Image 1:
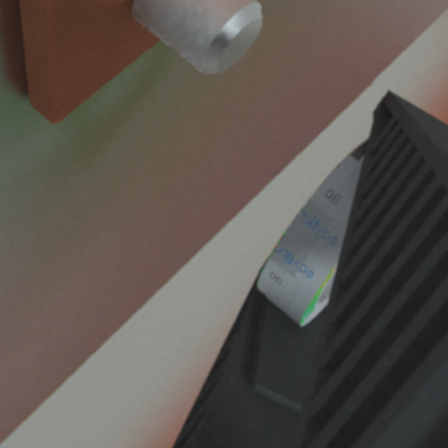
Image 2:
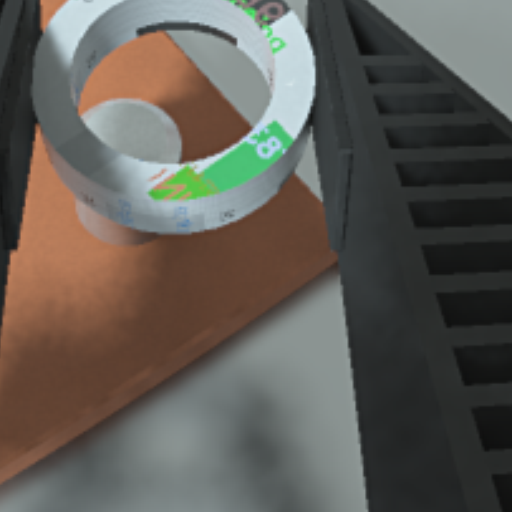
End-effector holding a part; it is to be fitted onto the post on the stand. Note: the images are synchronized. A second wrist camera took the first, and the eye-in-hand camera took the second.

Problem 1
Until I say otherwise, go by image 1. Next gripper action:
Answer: Swing the part's back end 4° farther from the camera, pivoting on its leading end. Shift the part 12.6 mm up in the image and 10.3 mm farther from the camera. Then guide it straight on.
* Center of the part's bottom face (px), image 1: [321, 210]
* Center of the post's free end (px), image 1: [240, 45]
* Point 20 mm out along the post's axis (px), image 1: [329, 116]
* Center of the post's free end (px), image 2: [124, 138]
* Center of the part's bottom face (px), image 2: [175, 111]
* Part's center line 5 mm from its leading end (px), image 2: [173, 89]
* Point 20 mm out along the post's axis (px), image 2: [119, 55]
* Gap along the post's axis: 29.9 mm
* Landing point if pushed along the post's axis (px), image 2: [175, 232]
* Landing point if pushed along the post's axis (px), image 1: [177, 92]
